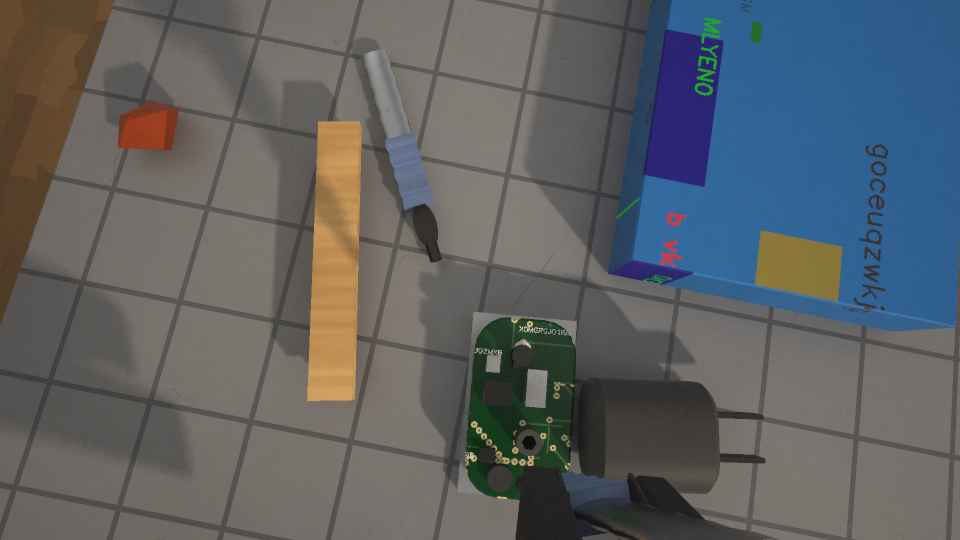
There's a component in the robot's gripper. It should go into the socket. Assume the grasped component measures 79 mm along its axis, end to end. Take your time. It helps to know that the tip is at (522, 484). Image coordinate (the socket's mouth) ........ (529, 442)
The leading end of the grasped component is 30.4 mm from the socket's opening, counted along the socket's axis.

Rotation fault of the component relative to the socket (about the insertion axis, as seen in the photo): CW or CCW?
CCW
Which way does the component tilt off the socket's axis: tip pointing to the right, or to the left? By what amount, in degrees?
9 degrees left
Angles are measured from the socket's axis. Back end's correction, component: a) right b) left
b
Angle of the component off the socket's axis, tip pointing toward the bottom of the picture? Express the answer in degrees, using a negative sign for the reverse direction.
8
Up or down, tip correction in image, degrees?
Up 8°
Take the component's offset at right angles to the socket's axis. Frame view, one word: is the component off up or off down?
down
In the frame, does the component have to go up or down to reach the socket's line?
It has to go up in the frame.
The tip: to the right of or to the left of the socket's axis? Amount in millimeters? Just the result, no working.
5.5 mm left
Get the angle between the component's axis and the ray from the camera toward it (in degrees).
16
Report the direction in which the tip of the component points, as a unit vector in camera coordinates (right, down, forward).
[-0.19, 0.30, 0.94]
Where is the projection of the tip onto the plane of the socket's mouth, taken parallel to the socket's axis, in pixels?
(510, 459)
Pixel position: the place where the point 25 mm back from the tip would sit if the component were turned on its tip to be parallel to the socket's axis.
(539, 517)
